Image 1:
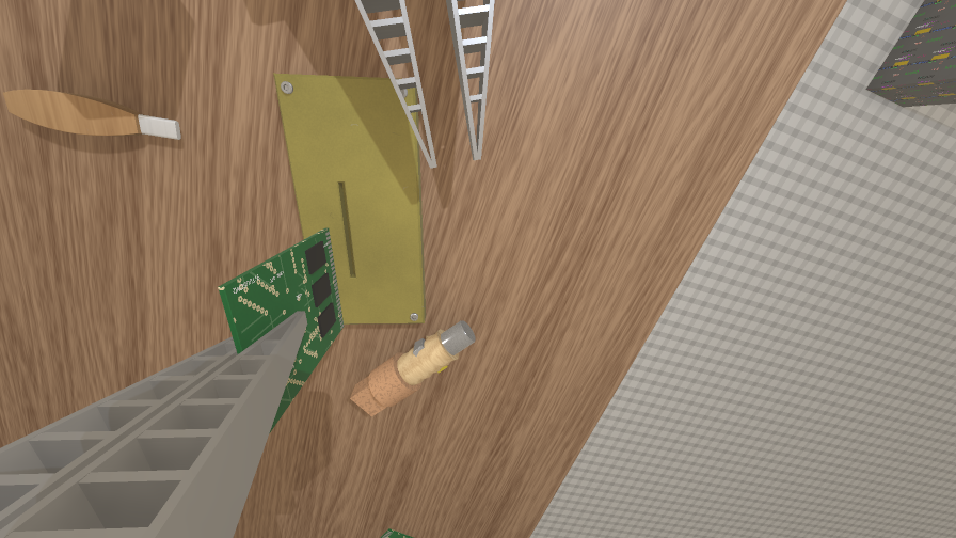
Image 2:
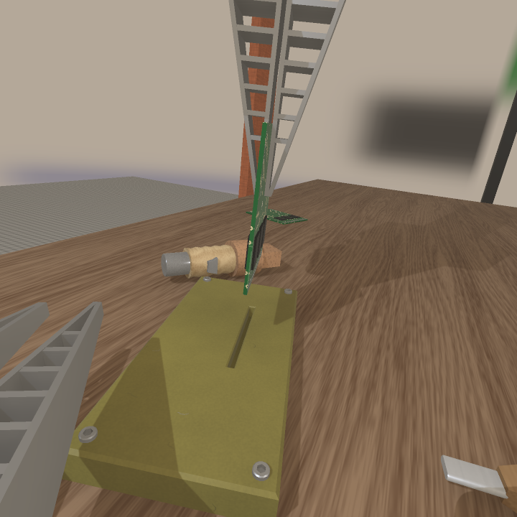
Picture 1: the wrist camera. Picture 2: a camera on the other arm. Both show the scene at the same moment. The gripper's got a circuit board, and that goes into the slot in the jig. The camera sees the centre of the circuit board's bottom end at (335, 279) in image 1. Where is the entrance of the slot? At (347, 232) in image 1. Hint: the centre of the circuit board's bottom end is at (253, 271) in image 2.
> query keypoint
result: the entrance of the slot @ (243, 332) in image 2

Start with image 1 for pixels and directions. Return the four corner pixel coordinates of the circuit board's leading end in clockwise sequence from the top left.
(325, 228), (329, 228), (344, 325), (340, 325)

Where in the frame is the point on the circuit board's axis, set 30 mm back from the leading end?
(305, 309)

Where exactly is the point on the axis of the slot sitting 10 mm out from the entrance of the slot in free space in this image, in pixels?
(340, 238)

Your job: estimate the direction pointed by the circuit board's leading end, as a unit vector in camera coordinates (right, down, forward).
[-0.04, -0.34, 0.94]

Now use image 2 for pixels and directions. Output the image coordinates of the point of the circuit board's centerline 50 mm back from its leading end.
(267, 163)

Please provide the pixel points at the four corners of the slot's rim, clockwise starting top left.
(249, 306), (254, 307), (234, 367), (227, 366)

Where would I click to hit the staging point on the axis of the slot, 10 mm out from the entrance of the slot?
(244, 312)

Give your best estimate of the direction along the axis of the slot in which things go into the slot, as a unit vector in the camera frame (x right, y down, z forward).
[-0.10, 0.94, 0.34]

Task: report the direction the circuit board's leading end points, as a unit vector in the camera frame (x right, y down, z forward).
[-0.12, 0.92, 0.37]

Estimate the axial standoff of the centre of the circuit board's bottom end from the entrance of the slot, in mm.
23.5 mm

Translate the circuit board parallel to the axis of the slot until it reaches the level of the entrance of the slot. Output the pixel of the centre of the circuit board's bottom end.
(249, 315)

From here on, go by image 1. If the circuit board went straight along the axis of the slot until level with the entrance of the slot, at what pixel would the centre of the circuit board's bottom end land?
(350, 261)

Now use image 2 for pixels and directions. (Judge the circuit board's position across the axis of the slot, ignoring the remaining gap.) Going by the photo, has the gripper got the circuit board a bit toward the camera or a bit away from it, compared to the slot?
A bit away from the camera, 15.8 mm.

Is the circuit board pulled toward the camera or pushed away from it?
pushed

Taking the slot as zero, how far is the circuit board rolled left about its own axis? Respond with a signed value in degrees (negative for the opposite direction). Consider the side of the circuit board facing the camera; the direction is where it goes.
-1

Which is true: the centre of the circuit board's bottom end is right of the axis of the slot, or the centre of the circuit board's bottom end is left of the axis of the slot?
right

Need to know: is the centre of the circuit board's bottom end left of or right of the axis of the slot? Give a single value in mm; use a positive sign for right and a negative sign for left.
2.2

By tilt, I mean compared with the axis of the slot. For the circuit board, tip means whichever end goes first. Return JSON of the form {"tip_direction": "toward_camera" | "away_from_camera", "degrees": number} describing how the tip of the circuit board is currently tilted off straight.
{"tip_direction": "away_from_camera", "degrees": 2}

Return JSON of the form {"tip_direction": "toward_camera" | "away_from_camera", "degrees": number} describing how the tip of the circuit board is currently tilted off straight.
{"tip_direction": "away_from_camera", "degrees": 2}
